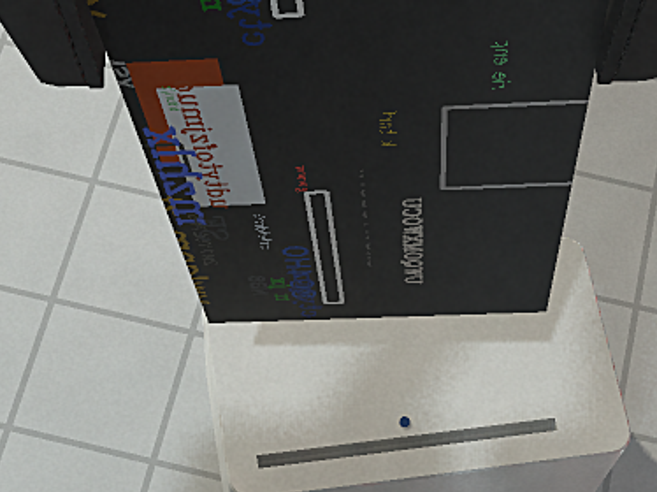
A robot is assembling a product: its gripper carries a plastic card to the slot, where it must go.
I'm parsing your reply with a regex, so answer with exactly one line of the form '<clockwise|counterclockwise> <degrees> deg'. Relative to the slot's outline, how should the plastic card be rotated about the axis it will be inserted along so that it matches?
counterclockwise 9 deg
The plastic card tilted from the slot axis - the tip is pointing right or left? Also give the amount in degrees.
7 degrees right
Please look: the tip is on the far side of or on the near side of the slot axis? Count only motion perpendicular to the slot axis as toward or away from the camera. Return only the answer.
far side
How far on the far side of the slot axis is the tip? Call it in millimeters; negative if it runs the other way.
5.3
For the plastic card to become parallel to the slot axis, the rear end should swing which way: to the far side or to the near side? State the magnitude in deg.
5 degrees to the far side
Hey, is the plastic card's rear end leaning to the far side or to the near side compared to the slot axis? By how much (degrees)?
5 degrees to the near side
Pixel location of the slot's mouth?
(408, 442)
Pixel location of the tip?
(375, 315)
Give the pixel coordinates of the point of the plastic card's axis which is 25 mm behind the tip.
(369, 239)
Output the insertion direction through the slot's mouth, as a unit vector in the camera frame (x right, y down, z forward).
[-0.05, 0.33, 0.94]
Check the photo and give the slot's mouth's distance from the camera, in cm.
23.8 cm
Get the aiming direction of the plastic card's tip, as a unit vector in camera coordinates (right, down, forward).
[0.08, 0.28, 0.96]
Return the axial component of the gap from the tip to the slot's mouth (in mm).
33.2
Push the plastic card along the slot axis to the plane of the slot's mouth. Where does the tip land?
(359, 403)
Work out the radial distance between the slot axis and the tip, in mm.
11.7
